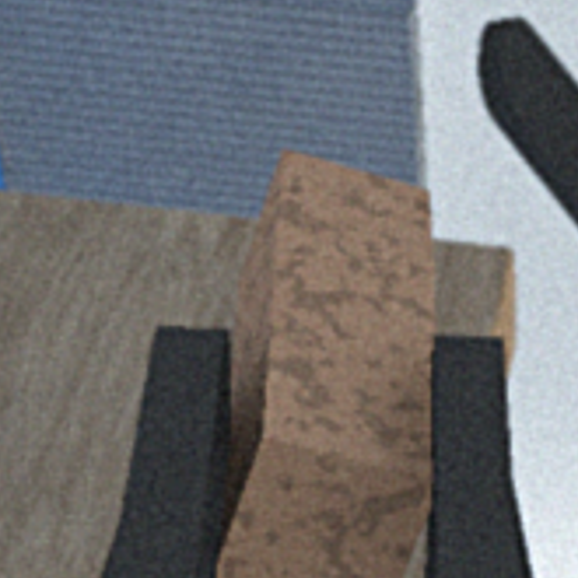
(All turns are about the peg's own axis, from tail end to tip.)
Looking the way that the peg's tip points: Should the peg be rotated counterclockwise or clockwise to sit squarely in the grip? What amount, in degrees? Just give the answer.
counterclockwise, 16°
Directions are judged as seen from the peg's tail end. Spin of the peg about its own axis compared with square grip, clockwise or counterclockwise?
clockwise
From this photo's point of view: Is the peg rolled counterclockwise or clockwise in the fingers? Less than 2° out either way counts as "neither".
clockwise
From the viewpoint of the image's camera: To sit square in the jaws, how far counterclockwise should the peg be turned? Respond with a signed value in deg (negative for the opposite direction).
16
